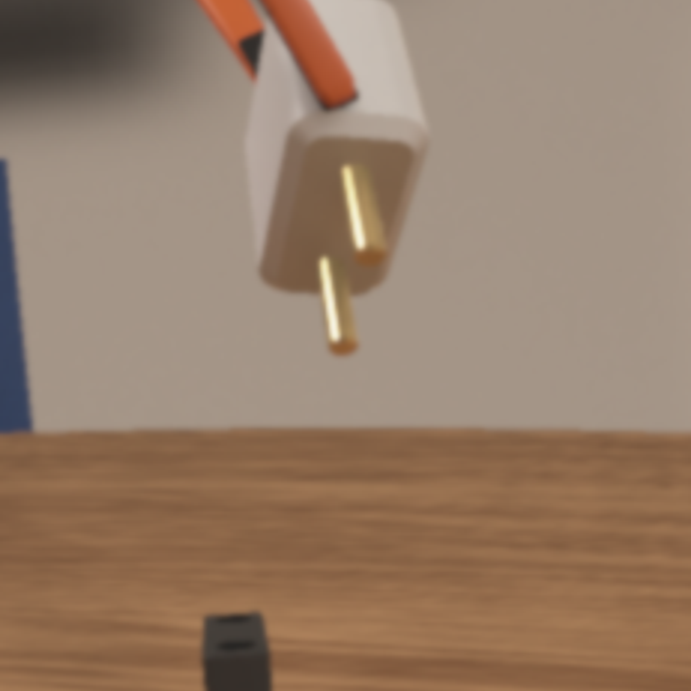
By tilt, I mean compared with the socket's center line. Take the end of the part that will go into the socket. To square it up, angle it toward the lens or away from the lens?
Away from the lens
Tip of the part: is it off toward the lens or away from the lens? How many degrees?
Toward the lens, 39°
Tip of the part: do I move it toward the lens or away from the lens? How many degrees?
Away from the lens, 39°
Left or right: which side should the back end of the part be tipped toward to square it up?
Right
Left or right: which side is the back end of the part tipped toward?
Left
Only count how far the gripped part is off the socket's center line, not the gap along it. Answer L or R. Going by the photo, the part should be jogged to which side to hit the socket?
L
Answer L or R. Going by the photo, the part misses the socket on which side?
R
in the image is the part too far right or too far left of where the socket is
too far right
